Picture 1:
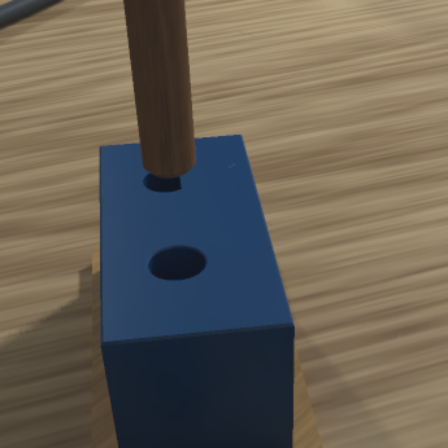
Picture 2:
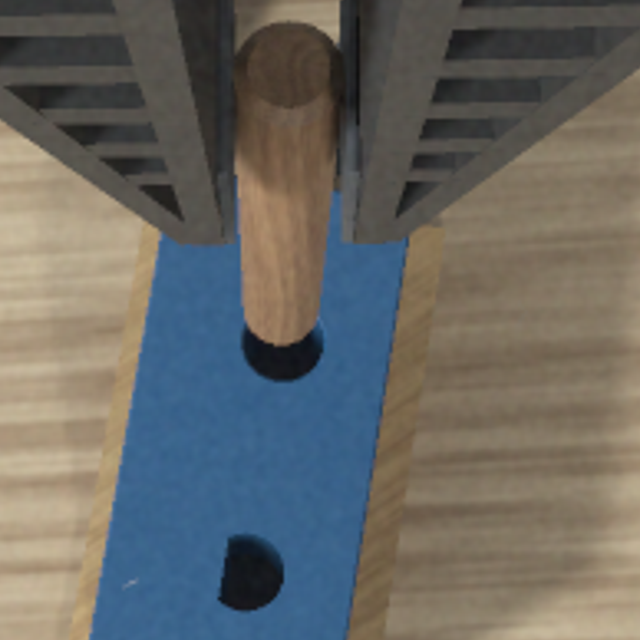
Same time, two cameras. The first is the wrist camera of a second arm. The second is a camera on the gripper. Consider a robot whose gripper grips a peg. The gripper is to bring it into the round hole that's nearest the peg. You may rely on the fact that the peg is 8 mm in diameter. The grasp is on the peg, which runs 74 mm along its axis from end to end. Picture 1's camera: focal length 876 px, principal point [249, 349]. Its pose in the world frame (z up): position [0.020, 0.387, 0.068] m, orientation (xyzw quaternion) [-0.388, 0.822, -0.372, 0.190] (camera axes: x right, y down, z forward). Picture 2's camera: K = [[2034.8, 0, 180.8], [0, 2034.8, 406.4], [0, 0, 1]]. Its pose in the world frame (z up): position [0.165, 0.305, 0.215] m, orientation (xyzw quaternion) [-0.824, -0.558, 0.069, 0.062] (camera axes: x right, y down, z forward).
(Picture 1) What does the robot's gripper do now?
It's lined up and straight, so slide it straight in.
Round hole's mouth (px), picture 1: [176, 262]
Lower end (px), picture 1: [169, 168]
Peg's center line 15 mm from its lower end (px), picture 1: [160, 72]
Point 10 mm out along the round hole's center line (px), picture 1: [171, 209]
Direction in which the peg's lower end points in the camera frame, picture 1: [0.02, 0.75, 0.66]
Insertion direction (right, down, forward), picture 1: [0.02, 0.76, 0.65]
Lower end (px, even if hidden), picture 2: [281, 309]
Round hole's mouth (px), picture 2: [283, 340]
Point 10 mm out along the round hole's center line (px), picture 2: [283, 321]
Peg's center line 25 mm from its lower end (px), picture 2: [283, 248]
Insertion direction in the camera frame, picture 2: [0.04, 0.18, 0.98]
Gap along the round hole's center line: 16.9 mm
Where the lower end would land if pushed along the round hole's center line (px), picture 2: [280, 343]
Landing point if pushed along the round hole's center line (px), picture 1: [178, 261]
